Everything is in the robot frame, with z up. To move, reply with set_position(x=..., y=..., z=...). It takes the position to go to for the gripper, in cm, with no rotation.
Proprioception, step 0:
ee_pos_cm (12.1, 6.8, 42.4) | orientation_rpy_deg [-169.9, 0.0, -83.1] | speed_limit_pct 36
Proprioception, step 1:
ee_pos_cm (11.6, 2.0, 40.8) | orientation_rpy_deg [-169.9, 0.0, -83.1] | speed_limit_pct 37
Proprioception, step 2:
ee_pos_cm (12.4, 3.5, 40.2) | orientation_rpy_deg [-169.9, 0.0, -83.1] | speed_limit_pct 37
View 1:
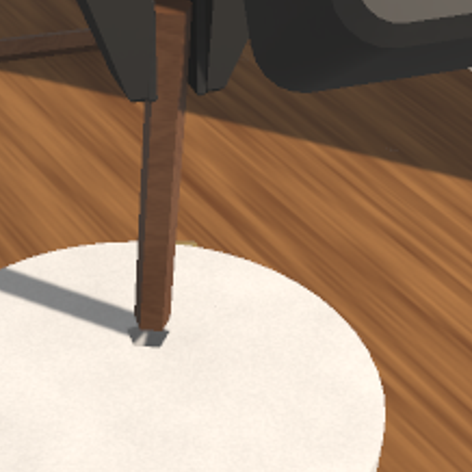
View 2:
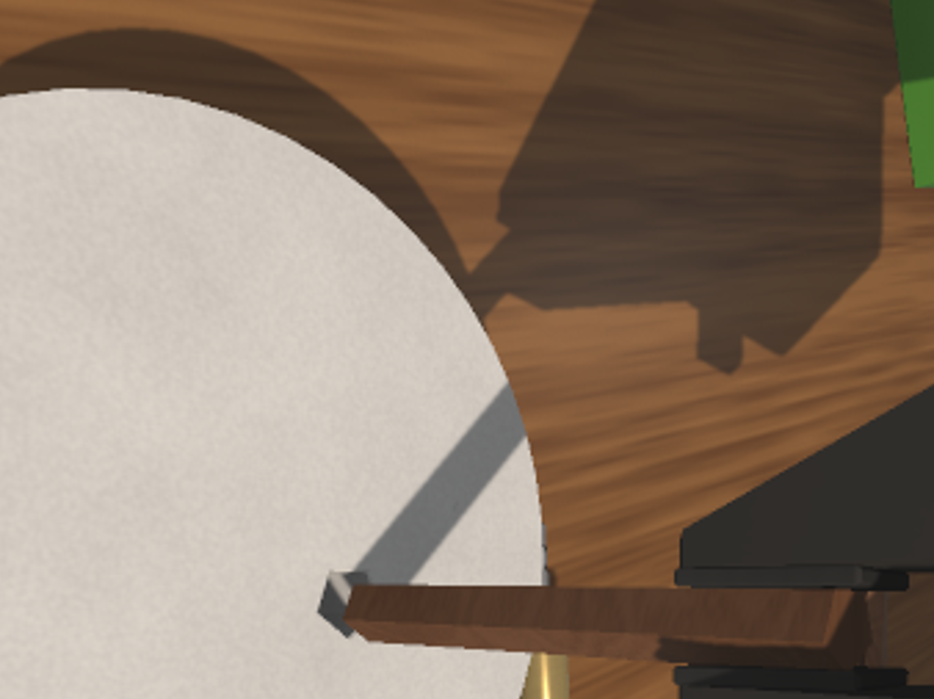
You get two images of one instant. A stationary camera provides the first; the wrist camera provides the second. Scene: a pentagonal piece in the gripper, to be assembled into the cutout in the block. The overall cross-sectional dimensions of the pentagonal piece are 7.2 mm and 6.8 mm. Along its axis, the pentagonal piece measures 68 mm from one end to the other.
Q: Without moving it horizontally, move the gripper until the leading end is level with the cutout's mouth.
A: set_position(x=12.4, y=3.5, z=39.9)

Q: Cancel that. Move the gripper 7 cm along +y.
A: set_position(x=12.4, y=10.5, z=40.2)

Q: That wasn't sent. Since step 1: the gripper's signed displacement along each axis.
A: (0.8, 1.5, -0.6)
